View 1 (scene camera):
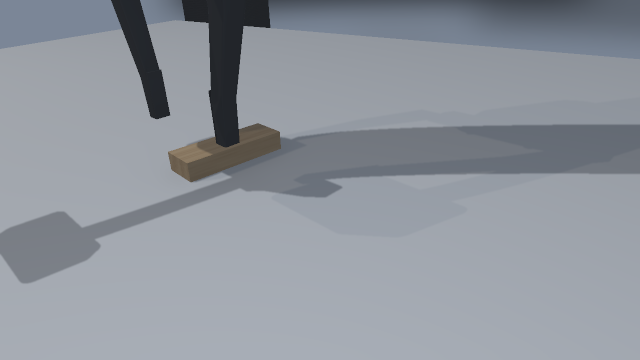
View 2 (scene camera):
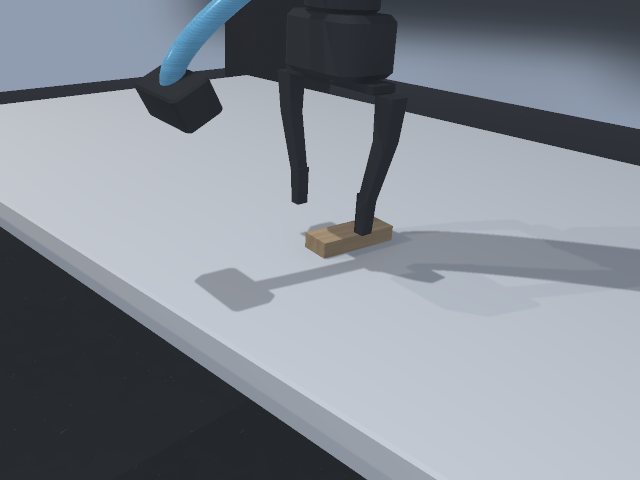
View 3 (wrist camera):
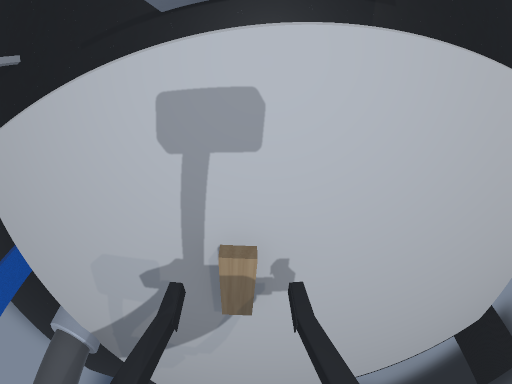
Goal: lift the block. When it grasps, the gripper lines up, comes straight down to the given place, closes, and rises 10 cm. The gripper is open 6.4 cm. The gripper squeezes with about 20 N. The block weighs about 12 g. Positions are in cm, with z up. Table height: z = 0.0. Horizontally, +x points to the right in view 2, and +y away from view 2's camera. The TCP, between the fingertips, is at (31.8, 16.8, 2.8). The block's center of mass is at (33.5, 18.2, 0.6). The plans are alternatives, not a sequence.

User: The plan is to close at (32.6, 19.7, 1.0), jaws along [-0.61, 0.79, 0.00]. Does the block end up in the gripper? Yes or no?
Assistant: Yes

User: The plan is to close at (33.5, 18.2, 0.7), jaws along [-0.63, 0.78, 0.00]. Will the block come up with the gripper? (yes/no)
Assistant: yes

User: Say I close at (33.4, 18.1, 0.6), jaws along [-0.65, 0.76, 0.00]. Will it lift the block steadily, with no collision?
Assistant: Yes.

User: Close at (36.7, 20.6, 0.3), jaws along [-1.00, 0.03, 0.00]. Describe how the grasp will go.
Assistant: A finger catches its edge, and pushes it aside.

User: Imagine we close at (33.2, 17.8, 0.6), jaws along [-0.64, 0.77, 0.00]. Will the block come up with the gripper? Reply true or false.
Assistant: true

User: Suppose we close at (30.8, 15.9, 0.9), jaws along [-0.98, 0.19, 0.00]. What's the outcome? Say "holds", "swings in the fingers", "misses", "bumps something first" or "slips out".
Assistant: slips out
